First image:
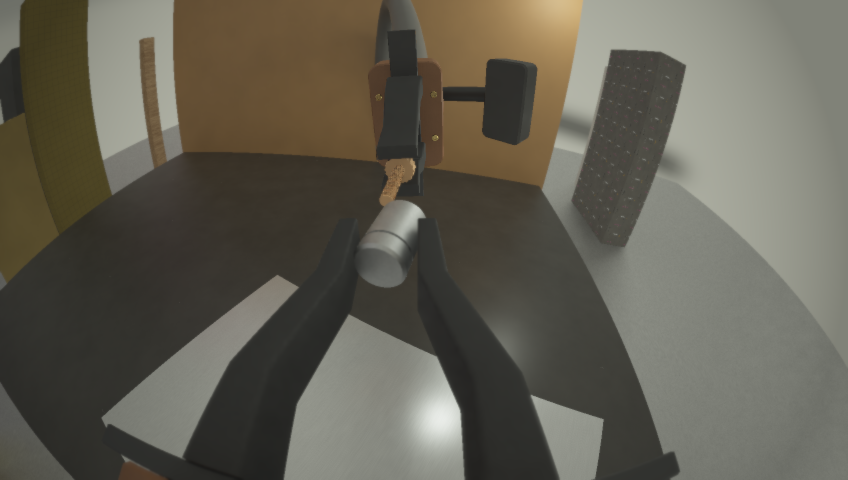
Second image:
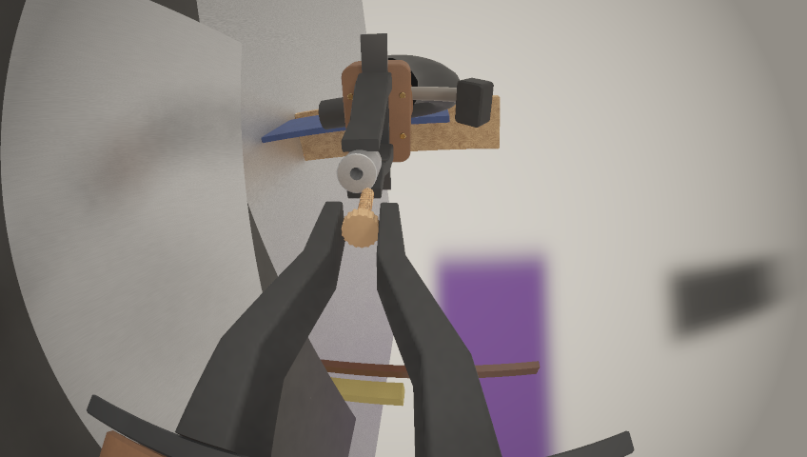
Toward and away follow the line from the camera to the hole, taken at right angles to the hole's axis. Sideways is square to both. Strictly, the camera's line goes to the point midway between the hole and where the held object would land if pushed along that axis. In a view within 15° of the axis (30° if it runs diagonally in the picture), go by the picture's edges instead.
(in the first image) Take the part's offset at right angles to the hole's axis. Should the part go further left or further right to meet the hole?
right
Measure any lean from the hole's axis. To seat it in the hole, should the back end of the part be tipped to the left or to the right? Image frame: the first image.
right
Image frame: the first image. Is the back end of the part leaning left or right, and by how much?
Left, 7°
